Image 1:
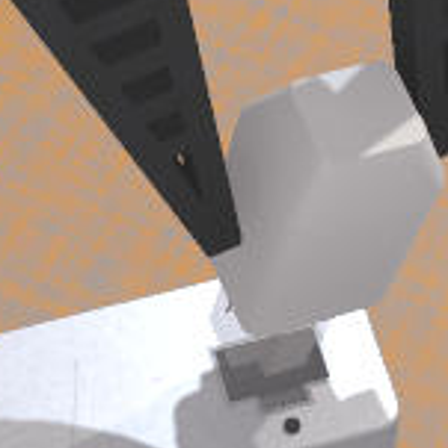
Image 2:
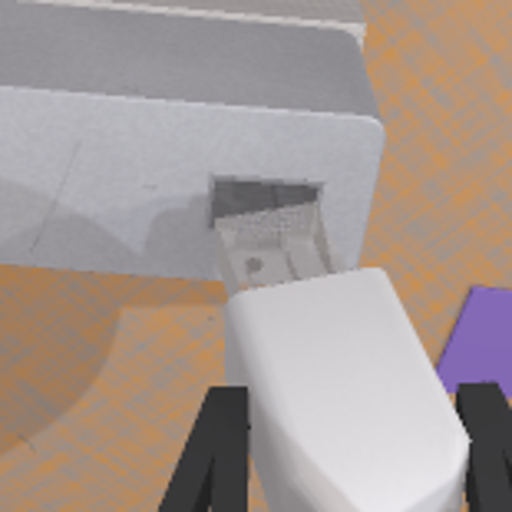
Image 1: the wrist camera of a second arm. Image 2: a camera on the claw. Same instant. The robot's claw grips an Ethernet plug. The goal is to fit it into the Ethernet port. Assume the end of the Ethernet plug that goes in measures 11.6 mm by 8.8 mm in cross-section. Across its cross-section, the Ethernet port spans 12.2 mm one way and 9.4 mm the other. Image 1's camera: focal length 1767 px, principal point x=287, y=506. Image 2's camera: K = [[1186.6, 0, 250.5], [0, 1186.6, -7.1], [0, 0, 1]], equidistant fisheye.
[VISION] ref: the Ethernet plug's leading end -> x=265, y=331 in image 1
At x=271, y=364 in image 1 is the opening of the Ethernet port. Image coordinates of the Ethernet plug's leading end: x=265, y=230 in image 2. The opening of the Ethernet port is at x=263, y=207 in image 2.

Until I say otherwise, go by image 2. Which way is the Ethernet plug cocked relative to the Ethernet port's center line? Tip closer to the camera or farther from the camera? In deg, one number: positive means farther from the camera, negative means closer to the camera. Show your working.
Tip at x=265, y=230
30 mm back along its center line: x=348, y=434
If it were straight, that would be at x=288, y=421
The difference has a component of 26.1 px farther from the camera
At about 7.19 px/mm, that's 26.1 / 7.19 = 3.6 mm
Its back end leans asin(3.6 / 30) = 7° that way, so its tip points closer to the camera
Answer: -7

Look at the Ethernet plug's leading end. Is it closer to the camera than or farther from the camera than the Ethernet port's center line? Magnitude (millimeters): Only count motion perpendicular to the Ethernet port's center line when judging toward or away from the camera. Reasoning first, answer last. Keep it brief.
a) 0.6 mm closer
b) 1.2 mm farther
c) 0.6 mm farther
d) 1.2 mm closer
Image 2: tip at x=265, y=230, Ethernet port at x=263, y=207
Image 1: tip at x=265, y=331, Ethernet port at x=271, y=364
Let g be the gap along the axis, d the offset away from image 2's camera, and s the offset to the right in image 2
s ≈ -0.1 mm
In image 2 it looks 2.6 mm out along the axis: 0.58 g + 0.81 d = 2.6
In image 1 it looks 3.8 mm out along the axis: 0.47 g - 0.78 d + 0.4 s = 3.8
Solving: g = 6.2 mm, d = -1.2 mm
Answer: d

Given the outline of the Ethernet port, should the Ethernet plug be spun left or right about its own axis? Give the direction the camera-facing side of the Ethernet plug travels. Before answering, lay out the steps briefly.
Across its tip, its midline runs from x=215, y=239 to x=314, y=222
Matched to the Ethernet port, that would run from x=215, y=234 to x=313, y=227
So it's rolled about 8° left
Answer: right

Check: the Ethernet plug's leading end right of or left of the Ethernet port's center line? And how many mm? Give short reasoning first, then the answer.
Tip at x=265, y=230, Ethernet port at x=263, y=207
Gap along the axis ≈ 6.2 mm
Pushed straight in, it lands at x=261, y=199
Its miss has a component of 0.7 px left
Scale that way ≈ 8.54 px/mm
Offset = 0.7 / 8.54 = 0.1 mm
Answer: 0.1 mm left
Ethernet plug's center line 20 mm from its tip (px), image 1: x=302, y=242
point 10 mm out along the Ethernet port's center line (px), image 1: x=270, y=322
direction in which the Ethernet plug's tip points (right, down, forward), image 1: [-0.21, 0.38, 0.90]
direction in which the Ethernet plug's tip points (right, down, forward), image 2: [-0.25, -0.50, 0.83]
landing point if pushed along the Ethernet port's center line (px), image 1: x=266, y=356

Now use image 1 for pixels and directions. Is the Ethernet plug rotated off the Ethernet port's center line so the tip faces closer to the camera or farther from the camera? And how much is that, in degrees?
1 degree farther

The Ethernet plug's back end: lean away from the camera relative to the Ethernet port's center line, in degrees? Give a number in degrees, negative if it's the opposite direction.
-1
